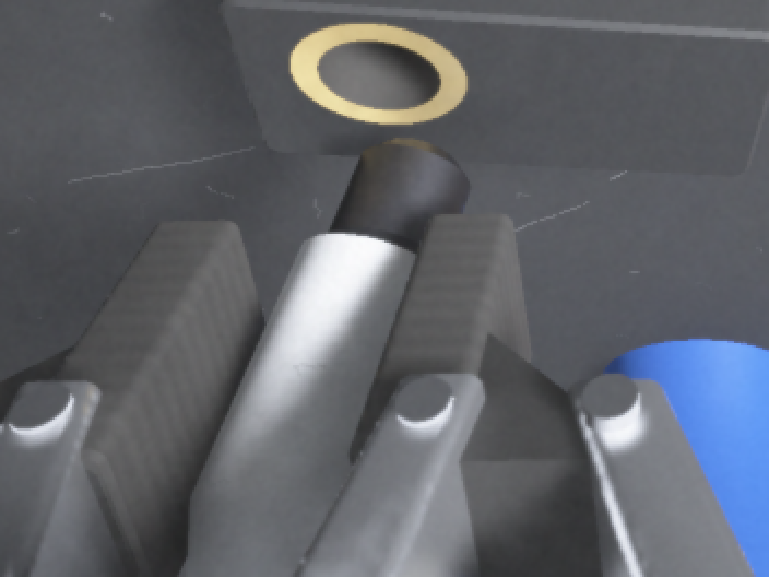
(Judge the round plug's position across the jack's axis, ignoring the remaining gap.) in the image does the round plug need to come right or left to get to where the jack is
left
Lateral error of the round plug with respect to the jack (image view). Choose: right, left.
Right
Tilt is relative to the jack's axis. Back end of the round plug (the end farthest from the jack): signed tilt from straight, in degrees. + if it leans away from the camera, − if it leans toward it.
4°
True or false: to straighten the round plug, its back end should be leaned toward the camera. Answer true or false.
true
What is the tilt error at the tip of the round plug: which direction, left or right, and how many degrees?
Right, 10°
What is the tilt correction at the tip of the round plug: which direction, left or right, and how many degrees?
Left, 10°
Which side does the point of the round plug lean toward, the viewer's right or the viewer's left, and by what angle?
The viewer's right, 10°
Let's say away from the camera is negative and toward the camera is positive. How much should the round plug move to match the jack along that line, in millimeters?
+9 mm
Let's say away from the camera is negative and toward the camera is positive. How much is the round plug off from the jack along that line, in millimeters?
-9 mm
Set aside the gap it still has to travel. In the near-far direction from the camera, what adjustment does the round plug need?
Move it nearer the camera.
